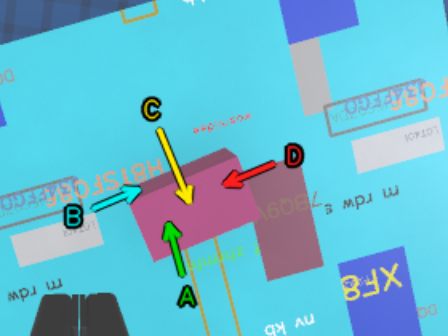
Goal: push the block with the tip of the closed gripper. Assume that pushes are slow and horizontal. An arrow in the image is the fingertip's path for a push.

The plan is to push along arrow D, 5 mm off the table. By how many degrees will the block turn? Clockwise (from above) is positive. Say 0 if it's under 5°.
0
